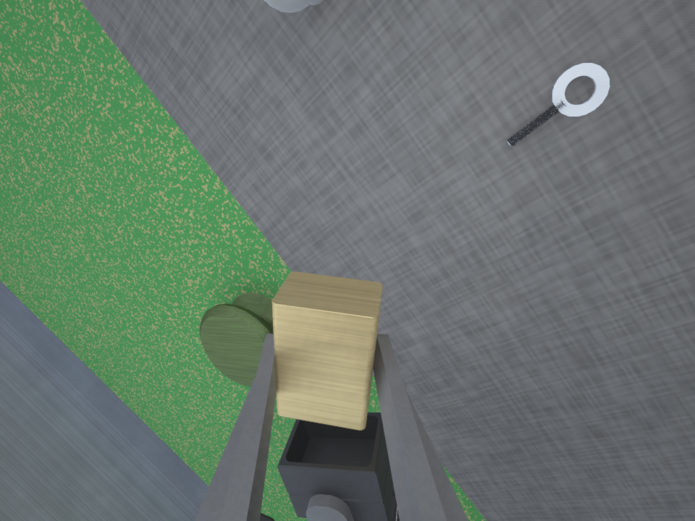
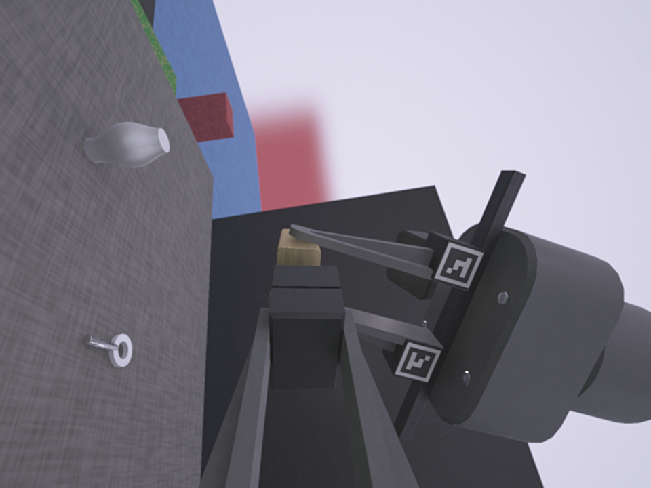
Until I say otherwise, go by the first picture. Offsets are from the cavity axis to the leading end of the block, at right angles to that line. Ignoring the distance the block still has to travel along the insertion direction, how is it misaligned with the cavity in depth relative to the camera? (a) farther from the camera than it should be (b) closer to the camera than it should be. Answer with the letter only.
a
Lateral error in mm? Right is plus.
1.1 mm
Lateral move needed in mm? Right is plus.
-1.1 mm
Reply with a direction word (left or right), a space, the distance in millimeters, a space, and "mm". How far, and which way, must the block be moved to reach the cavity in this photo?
left 1.1 mm
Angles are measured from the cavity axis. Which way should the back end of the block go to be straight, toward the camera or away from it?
Away from the camera, by 6.6°.
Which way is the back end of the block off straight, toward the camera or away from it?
Toward the camera, by 6.6°.
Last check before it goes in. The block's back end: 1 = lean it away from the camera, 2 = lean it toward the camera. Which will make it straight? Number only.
1
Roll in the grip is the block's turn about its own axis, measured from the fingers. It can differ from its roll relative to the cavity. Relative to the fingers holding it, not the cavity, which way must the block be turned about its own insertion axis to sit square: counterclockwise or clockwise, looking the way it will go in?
Counterclockwise
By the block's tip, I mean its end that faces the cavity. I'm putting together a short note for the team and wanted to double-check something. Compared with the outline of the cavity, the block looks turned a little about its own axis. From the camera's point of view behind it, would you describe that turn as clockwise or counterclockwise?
Counterclockwise
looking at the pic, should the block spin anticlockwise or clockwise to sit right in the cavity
clockwise
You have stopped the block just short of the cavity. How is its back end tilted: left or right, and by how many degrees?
Right, 13.0°
